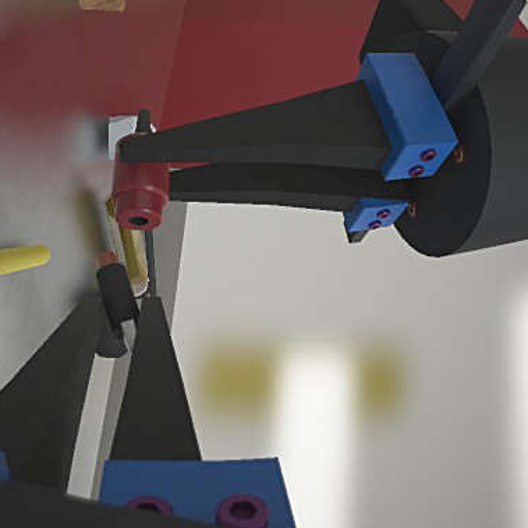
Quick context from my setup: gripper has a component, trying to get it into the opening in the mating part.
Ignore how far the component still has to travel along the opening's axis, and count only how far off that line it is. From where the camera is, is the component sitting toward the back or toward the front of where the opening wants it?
front

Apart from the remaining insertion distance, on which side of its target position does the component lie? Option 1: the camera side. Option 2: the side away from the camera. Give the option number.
1

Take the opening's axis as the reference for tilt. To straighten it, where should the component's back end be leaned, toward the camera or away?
It should be leaned away from the camera.

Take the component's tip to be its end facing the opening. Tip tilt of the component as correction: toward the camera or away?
As correction, the tip should be tilted 15° toward the camera.

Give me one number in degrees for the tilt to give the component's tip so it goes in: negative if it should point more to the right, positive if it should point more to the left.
-18°

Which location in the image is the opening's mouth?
(138, 221)

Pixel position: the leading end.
(106, 256)

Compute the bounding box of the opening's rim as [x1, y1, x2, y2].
[128, 216, 148, 225]

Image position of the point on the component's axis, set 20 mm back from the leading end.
(126, 324)

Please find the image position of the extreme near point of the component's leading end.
(105, 251)

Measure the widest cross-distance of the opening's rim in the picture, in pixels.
21 px

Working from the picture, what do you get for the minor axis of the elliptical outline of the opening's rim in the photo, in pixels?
9 px

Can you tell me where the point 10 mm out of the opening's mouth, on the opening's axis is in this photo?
(136, 255)

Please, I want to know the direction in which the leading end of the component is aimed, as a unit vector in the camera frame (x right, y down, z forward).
[-0.31, -0.72, 0.62]

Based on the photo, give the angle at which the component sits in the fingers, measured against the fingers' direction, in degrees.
40°

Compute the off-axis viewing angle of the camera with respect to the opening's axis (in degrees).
64°

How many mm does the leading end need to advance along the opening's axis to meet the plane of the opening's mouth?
12 mm

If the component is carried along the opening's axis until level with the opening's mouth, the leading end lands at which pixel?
(109, 216)
